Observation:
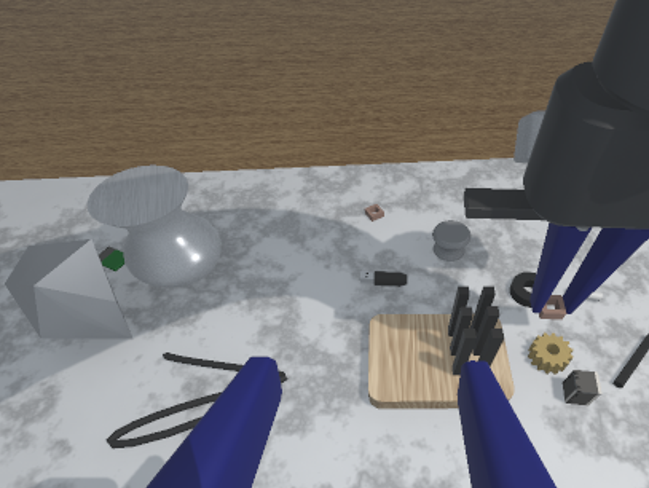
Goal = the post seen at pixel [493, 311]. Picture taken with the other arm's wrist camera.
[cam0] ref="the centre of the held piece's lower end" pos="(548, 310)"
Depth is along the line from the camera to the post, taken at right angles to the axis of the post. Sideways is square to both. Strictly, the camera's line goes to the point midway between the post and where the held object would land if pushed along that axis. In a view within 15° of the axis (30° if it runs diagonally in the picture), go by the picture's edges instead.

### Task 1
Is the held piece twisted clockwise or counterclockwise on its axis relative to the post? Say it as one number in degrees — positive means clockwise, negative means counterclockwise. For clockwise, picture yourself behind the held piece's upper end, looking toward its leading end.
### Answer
3

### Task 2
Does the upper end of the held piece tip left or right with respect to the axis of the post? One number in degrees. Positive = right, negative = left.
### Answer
0

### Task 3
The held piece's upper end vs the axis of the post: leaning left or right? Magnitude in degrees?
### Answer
0°

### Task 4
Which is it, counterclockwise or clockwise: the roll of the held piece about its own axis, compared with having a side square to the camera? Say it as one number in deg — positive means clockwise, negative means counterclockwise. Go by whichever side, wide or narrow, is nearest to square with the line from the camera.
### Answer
-33

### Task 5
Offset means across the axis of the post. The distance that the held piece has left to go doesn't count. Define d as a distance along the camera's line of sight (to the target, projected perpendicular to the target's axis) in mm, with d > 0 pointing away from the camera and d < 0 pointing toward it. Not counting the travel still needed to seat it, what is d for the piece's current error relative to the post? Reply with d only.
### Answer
17

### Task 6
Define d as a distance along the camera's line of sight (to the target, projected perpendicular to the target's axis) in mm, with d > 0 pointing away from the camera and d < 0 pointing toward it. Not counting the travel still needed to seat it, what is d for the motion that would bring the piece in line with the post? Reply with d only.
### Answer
-17

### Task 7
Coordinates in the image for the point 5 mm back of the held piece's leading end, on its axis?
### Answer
(551, 305)

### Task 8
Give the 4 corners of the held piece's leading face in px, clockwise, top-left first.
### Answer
(535, 300), (558, 301), (562, 320), (539, 319)

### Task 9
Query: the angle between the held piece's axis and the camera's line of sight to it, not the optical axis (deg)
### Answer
42°

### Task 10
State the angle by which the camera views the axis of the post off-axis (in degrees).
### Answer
39°

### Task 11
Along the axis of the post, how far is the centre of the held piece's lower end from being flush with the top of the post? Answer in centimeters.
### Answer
0.1 cm

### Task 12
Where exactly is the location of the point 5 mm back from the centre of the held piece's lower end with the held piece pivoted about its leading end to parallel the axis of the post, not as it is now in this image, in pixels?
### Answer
(551, 305)

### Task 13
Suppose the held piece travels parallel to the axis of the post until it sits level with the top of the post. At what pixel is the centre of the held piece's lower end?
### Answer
(548, 311)

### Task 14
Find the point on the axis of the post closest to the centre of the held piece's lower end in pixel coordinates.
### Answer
(493, 309)
